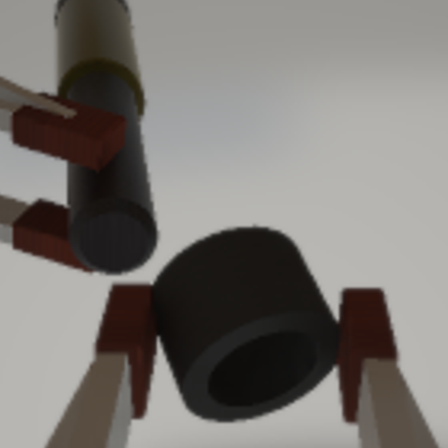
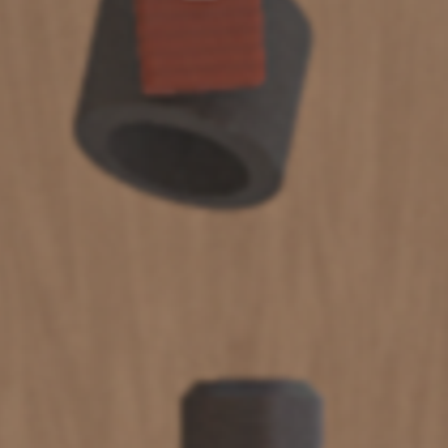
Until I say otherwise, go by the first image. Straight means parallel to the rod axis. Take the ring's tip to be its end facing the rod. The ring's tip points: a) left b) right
a
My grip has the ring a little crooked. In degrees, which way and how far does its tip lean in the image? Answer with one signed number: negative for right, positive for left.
10°
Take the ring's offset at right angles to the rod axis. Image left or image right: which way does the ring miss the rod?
Image right
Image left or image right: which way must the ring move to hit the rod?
Image left
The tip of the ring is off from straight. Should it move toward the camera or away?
away
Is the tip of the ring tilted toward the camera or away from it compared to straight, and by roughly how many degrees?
Toward the camera, 16°
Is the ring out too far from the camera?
No
